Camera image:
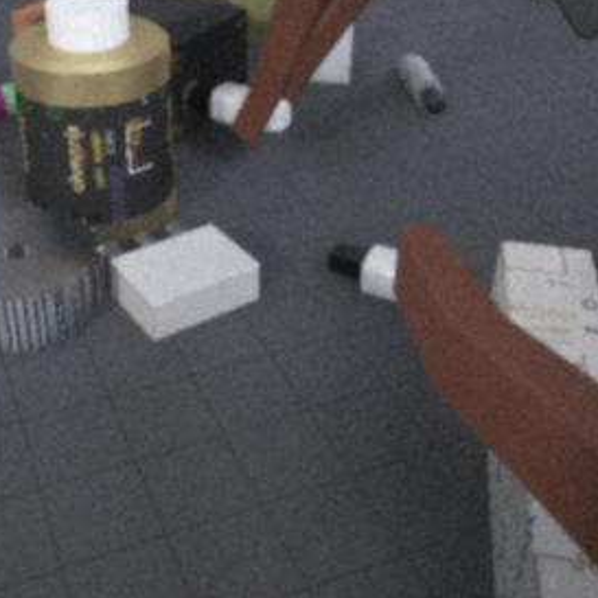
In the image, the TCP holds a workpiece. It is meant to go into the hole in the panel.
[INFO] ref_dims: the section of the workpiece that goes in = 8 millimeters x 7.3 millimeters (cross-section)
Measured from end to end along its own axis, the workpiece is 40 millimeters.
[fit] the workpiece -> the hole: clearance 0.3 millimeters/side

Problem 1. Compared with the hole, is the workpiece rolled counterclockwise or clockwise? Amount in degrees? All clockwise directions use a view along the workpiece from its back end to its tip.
Hard to tell from this view: somewhere between 11 deg clockwise and 37 deg counterclockwise. A closer look or another angle would help.
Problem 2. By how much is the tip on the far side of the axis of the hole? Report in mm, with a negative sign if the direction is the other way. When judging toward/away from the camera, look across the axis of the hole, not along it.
-0.1
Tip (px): (193, 94)
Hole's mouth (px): (191, 94)
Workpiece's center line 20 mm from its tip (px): (237, 105)
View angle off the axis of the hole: 59 deg
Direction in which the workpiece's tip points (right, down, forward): [-0.83, -0.26, 0.49]
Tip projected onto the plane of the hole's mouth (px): (191, 93)
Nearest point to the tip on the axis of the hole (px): (193, 95)
